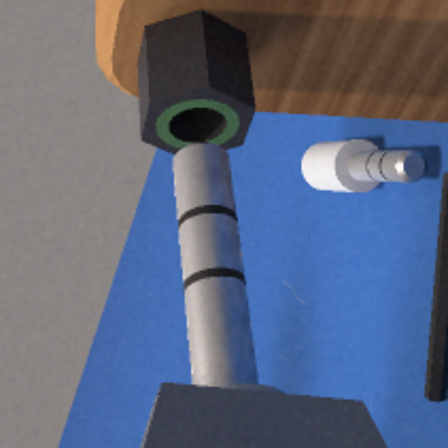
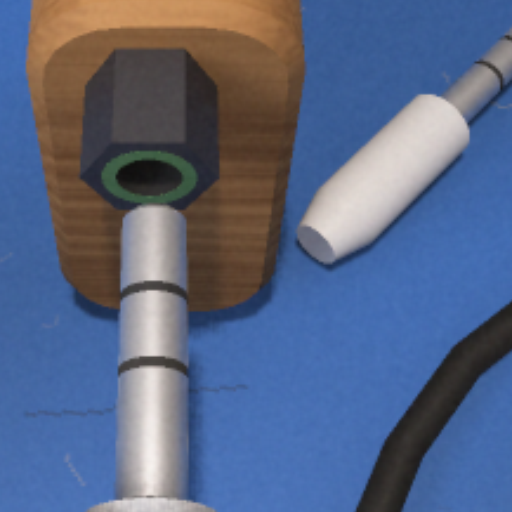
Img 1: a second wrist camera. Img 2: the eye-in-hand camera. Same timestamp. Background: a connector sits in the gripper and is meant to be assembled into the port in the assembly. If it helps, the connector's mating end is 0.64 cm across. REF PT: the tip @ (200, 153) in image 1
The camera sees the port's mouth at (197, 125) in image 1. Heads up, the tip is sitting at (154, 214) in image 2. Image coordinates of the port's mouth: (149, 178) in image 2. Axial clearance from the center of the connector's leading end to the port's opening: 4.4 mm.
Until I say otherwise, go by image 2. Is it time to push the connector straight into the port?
No. Shift the connector 1 mm left. Then push it straight in.

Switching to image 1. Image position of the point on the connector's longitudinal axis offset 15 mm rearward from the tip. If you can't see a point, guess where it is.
(213, 270)

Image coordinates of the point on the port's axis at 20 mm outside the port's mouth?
(211, 277)

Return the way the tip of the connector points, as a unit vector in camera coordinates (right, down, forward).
[-0.12, -0.79, 0.60]

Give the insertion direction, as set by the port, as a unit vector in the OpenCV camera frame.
[-0.10, -0.79, 0.60]

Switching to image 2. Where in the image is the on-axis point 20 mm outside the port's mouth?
(145, 359)

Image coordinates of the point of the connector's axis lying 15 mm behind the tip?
(153, 354)

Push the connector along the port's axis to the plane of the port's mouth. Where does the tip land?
(155, 177)

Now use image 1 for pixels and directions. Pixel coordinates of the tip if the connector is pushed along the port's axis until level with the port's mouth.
(197, 122)
